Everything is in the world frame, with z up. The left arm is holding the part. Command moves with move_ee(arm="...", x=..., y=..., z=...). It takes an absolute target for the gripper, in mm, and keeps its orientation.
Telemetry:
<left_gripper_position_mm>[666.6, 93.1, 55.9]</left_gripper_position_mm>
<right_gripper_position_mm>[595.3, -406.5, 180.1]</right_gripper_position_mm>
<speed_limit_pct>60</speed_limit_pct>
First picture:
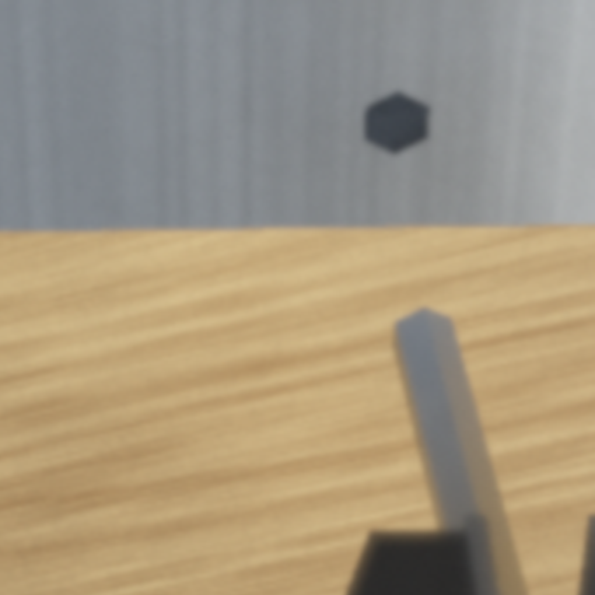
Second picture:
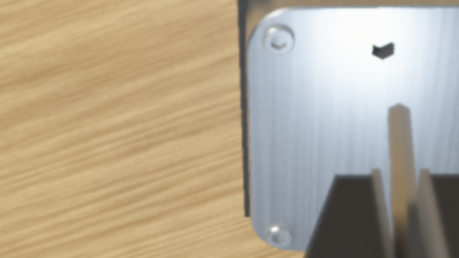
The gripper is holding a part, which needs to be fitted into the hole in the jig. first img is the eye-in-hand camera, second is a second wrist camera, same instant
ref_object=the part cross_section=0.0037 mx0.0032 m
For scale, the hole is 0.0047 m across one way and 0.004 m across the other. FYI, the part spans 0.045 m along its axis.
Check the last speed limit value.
60%
